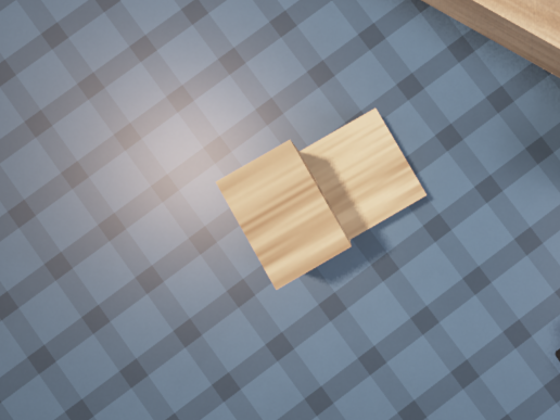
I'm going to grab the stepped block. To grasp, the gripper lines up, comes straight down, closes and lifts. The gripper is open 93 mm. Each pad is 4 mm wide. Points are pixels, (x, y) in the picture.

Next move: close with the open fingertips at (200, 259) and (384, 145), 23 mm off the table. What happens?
It's held firmly, and lifts cleanly.
